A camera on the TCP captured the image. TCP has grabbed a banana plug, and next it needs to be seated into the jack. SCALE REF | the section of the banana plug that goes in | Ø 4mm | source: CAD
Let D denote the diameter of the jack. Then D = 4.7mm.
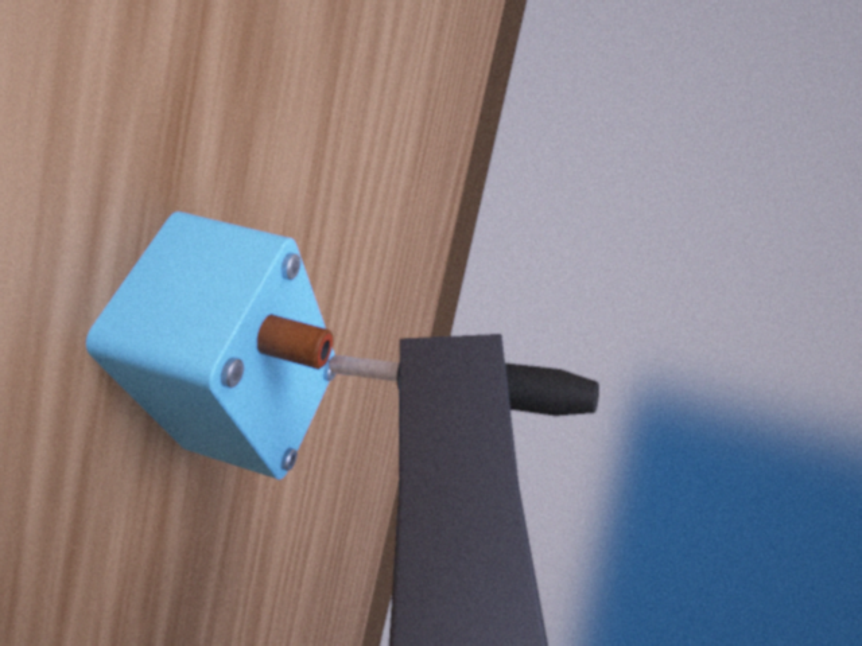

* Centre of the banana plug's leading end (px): [331, 363]
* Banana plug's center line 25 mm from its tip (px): [437, 377]
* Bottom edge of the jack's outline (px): [322, 360]
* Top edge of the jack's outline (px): [328, 339]
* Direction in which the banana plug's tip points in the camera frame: [-0.91, -0.08, 0.41]
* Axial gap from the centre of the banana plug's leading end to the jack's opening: 0.0017 m
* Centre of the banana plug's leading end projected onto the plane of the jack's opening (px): [324, 361]
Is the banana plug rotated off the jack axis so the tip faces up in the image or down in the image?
Down
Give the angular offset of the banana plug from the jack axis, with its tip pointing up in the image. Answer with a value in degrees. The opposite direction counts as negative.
-7
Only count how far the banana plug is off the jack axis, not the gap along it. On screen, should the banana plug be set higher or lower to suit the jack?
higher
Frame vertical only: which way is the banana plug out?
Toward the bottom
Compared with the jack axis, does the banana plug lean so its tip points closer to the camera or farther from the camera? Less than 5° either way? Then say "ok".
Farther
